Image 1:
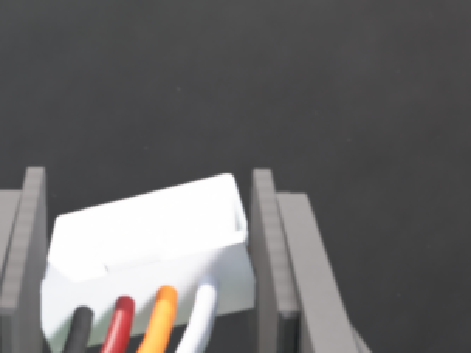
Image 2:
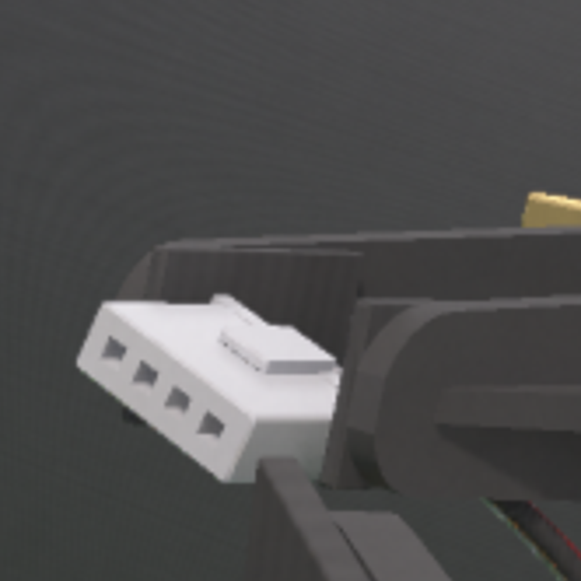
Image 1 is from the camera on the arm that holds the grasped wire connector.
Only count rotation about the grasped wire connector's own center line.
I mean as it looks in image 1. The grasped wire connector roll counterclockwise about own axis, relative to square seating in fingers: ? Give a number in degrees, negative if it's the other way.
17
